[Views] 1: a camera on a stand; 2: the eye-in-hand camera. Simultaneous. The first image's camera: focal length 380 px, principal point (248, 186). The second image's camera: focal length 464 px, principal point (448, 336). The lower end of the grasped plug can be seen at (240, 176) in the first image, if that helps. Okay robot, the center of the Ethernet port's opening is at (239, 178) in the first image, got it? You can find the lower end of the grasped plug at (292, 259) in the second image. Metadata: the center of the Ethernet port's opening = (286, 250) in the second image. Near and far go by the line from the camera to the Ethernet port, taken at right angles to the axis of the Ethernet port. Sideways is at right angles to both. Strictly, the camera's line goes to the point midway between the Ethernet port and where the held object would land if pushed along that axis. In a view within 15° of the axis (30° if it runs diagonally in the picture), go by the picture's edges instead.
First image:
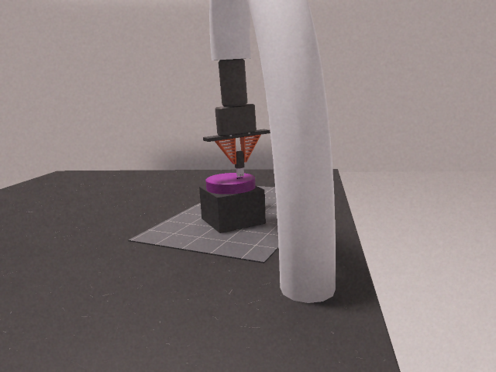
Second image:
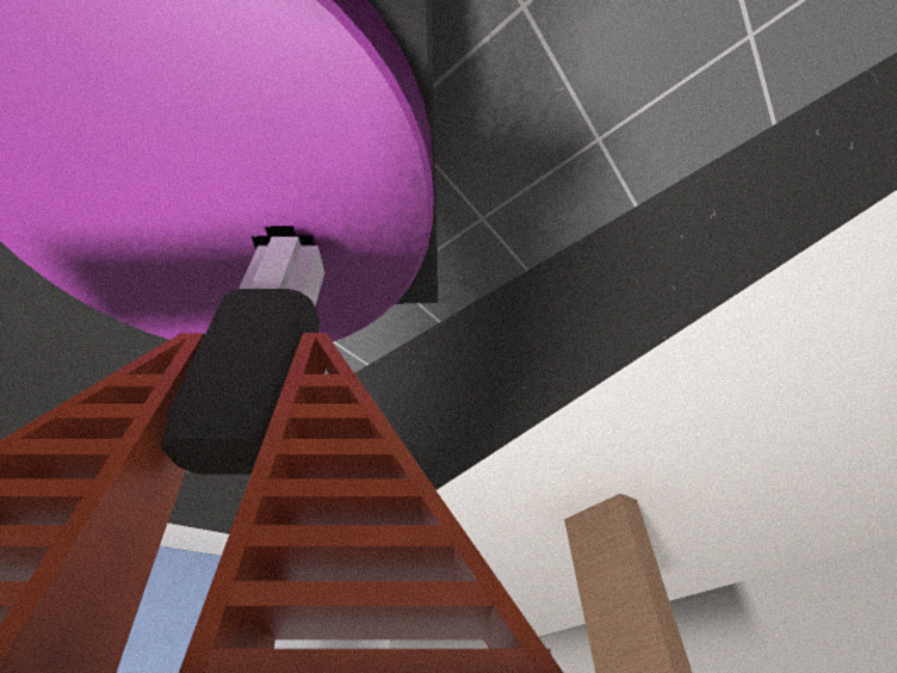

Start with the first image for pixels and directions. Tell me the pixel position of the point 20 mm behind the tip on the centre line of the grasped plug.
(239, 164)

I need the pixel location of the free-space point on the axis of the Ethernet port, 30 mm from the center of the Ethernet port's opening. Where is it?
(238, 161)

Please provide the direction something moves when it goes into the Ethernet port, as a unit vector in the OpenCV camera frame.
[0.04, 0.97, 0.24]

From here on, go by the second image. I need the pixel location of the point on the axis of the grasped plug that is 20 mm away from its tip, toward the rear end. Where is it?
(265, 332)

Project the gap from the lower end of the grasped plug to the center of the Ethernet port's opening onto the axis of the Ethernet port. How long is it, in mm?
3.1 mm

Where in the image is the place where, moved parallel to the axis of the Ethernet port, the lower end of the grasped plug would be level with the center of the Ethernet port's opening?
(295, 249)

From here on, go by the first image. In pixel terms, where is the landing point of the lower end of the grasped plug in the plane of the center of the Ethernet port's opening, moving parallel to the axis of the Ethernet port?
(240, 177)

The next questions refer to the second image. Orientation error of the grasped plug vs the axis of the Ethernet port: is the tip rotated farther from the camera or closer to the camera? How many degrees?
1 deg closer

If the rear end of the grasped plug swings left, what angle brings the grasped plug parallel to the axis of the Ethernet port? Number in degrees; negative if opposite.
-2

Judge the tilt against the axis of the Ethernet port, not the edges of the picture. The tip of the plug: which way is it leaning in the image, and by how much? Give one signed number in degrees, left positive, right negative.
-2°

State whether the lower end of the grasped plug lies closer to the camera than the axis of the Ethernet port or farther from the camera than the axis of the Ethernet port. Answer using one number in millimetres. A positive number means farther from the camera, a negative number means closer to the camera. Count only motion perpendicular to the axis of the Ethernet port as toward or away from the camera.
-1.0

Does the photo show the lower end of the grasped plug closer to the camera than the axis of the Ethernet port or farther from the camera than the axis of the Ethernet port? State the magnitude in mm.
1.0 mm closer
